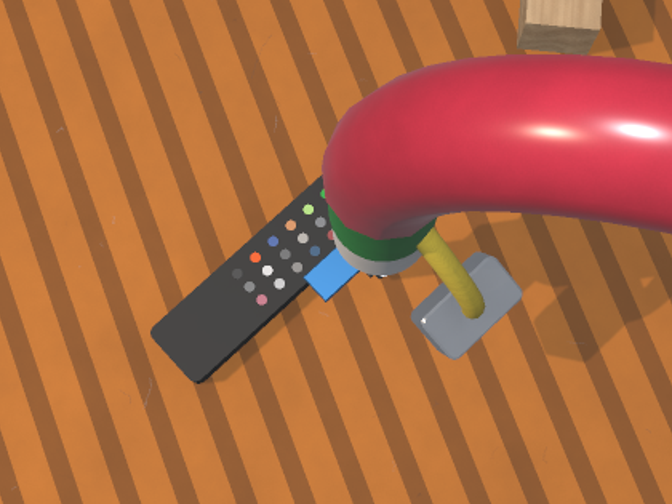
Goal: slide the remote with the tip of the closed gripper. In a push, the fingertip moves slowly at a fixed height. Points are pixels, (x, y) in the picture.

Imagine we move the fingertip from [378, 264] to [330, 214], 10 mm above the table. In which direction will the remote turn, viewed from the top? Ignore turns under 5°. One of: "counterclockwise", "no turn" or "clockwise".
counterclockwise
